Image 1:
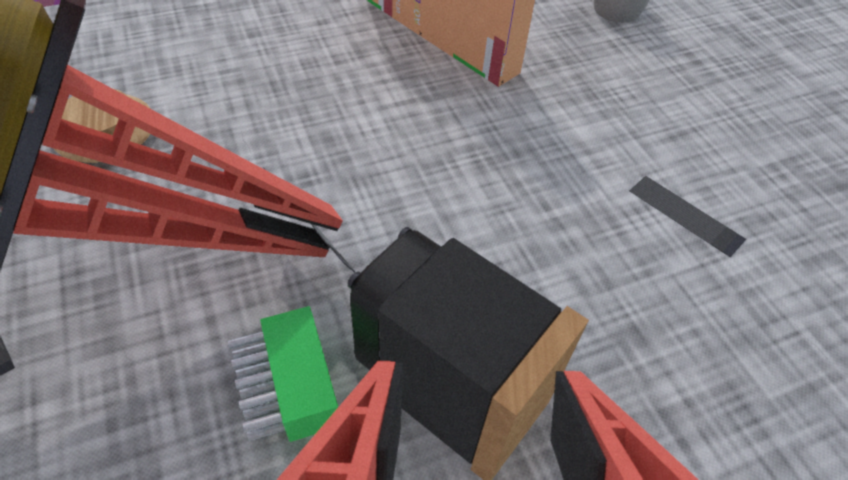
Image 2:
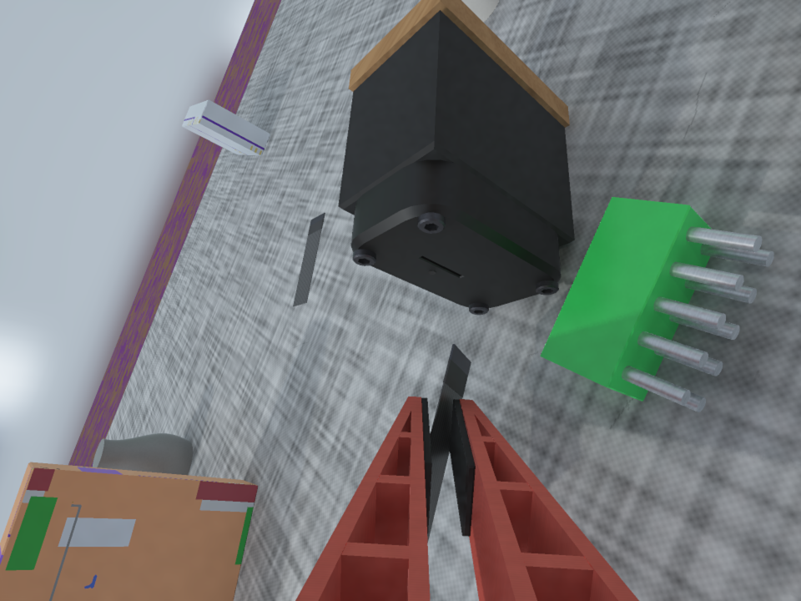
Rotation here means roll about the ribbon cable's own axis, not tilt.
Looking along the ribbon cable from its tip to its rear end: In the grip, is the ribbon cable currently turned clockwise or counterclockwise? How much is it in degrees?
clockwise, 24°
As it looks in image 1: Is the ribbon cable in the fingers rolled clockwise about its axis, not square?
yes
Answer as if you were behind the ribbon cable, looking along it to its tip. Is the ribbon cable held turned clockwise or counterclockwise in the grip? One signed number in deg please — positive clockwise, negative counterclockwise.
-24
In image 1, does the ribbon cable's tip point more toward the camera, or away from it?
toward
